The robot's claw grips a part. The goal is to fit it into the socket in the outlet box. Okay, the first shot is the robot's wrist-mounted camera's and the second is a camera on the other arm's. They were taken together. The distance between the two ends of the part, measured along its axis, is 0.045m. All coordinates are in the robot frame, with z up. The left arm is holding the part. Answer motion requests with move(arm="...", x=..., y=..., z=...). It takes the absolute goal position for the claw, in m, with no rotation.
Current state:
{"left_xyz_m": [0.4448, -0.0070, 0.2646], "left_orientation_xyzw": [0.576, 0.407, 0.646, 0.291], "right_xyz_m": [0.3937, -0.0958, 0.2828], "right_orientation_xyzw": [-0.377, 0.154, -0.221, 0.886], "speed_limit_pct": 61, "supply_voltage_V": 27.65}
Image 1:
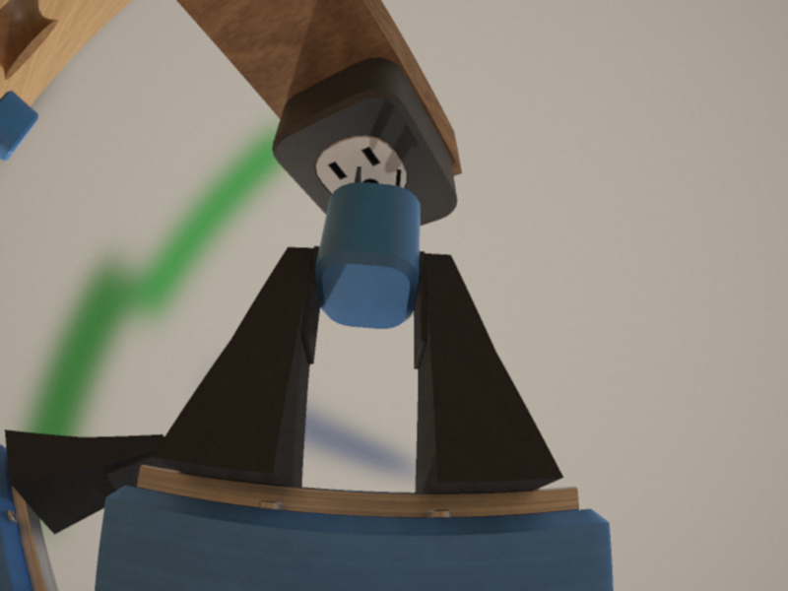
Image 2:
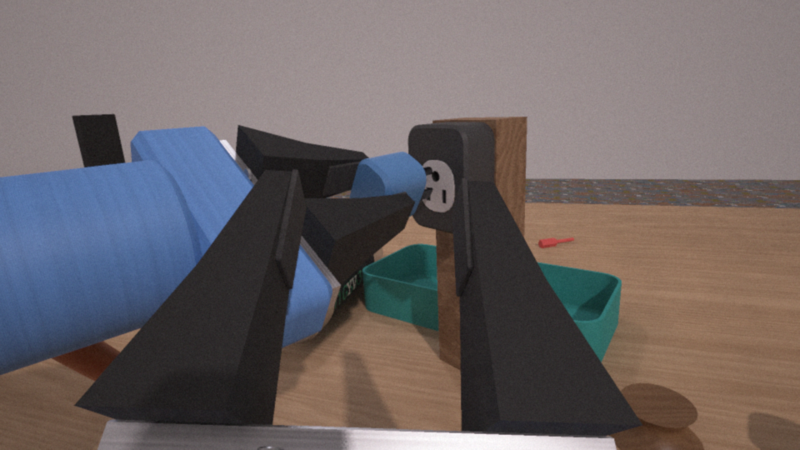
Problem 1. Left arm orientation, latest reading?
[0.576, 0.407, 0.646, 0.291]
